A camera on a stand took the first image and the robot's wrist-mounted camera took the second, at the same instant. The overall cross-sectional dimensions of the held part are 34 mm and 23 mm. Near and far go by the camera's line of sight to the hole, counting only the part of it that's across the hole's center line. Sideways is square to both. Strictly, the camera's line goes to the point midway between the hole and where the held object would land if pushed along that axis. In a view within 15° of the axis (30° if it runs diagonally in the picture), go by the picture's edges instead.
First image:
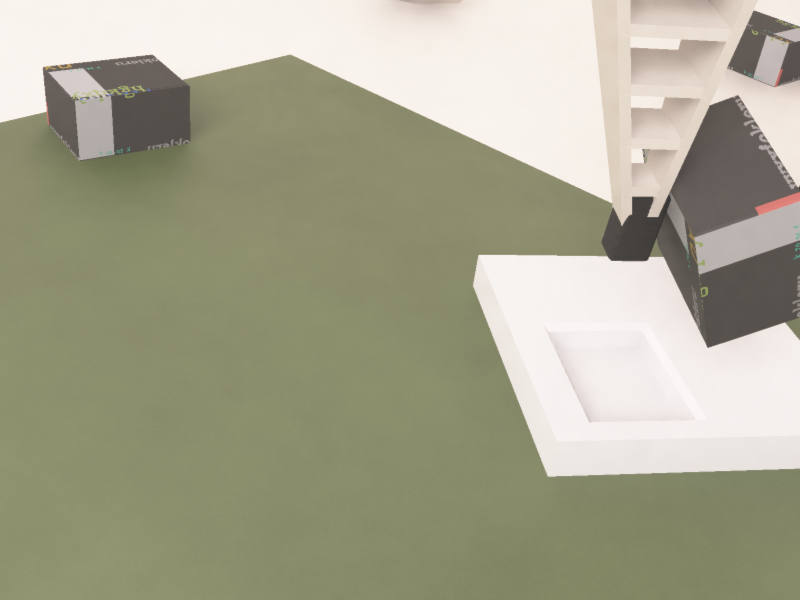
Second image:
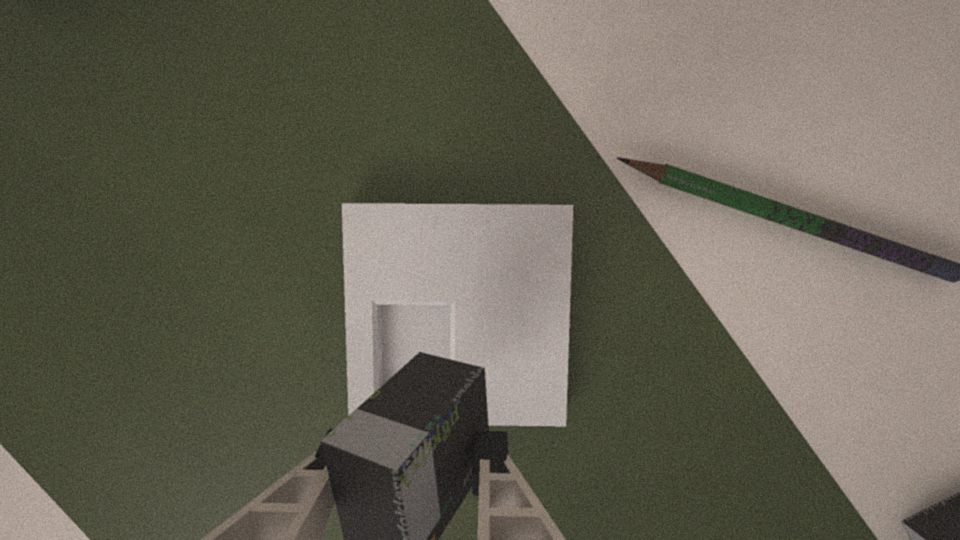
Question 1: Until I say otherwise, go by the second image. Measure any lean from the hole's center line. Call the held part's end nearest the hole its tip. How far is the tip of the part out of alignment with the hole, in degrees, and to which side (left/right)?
20 degrees, right

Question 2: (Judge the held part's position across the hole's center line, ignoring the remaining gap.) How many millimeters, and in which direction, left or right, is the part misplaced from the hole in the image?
19 mm, right

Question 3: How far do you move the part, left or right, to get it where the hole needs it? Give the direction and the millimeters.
19 mm left

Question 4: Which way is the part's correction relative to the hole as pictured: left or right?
Left

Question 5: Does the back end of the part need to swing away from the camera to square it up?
No
